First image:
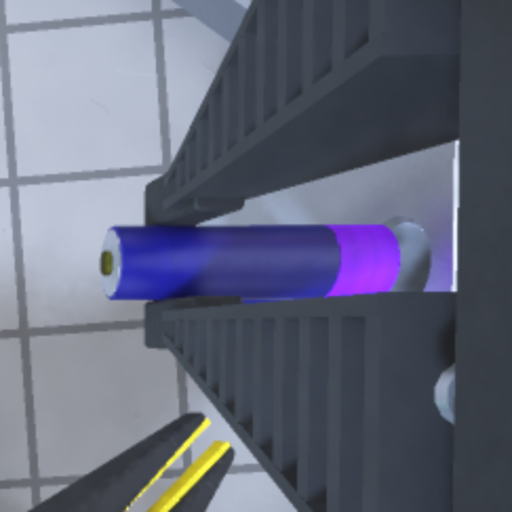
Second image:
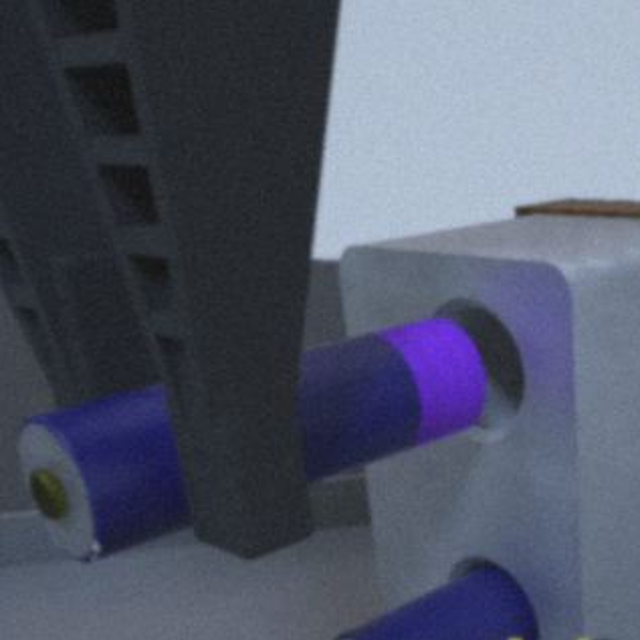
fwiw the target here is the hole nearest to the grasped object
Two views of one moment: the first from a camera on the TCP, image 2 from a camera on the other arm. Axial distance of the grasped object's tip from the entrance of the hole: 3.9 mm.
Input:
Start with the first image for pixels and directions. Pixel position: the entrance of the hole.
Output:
(395,264)
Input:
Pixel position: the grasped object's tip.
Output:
(376,261)
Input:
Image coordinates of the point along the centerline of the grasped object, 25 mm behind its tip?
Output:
(242,262)
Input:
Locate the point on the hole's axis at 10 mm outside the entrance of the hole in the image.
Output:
(341,264)
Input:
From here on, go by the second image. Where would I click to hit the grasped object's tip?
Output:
(447,375)
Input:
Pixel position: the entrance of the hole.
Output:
(472,372)
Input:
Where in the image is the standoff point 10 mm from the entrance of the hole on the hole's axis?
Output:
(413,390)
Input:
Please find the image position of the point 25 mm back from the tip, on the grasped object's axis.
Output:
(280,424)
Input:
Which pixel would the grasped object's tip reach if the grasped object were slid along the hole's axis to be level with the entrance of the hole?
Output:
(469,368)
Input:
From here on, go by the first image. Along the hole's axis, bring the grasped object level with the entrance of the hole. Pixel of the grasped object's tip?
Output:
(397,261)
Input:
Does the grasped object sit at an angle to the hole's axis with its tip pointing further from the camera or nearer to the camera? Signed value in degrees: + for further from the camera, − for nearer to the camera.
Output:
0
